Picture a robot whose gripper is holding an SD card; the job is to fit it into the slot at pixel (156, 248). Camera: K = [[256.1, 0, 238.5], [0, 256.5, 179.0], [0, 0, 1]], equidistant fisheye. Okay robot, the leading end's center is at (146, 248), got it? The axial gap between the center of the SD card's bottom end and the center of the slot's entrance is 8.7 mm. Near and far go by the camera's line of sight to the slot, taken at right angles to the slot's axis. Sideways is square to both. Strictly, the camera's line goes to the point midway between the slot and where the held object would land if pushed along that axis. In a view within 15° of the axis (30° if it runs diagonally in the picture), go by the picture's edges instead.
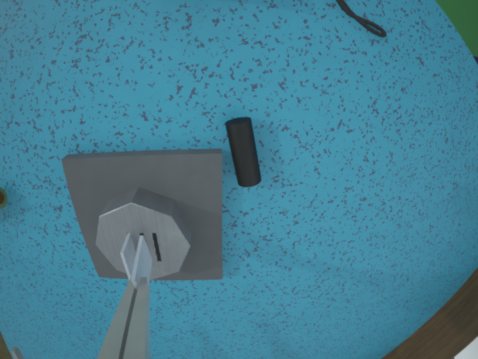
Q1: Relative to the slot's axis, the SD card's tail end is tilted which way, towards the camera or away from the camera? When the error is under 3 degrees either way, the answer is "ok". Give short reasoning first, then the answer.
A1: Leading end at (146, 248)
20 mm back along its center line: (142, 274)
If it were straight, that would be at (140, 270)
The difference has a component of 3.6 px away from the camera
At about 1.14 px/mm, that's 3.6 / 1.14 = 3.2 mm
Its tail end leans asin(3.2 / 20) = 9° that way, so its leading end points towards the camera
Answer: away
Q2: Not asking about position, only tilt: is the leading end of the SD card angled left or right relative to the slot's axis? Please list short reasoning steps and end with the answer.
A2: Leading end at (146, 248)
20 mm back along its center line: (142, 274)
If it were straight, that would be at (140, 270)
The difference has a component of 2.1 px right
At about 1.74 px/mm, that's 2.1 / 1.74 = 1.2 mm
Its tail end leans asin(1.2 / 20) = 3° that way, so its leading end points left
Answer: left
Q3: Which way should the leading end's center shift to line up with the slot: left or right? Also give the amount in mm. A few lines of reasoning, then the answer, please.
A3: Leading end at (146, 248), slot at (156, 248)
Gap along the axis ≈ 8.7 mm
Pushed straight in, it lands at (148, 239)
Its miss has a component of 9.6 px left
Scale that way ≈ 1.51 px/mm
Offset = 9.6 / 1.51 = 6.4 mm
Answer: right, 6.4 mm
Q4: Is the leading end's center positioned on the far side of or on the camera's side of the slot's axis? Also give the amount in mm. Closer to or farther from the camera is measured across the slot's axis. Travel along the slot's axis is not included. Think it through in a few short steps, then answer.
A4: Leading end at (146, 248), slot at (156, 248)
Gap along the axis ≈ 8.7 mm
Pushed straight in, it lands at (148, 239)
Its miss has a component of 6.1 px towards the camera
Scale that way ≈ 1.12 px/mm
Offset = 6.1 / 1.12 = 5.4 mm
Answer: camera's side, 5.4 mm
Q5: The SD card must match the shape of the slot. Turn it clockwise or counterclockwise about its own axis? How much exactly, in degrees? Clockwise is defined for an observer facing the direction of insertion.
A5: clockwise, 3 degrees
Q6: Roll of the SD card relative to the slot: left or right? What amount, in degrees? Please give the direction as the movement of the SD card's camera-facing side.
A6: left, 3 degrees
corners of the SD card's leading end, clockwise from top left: (140, 235), (143, 235), (152, 259), (149, 259)
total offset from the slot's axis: 8.4 mm
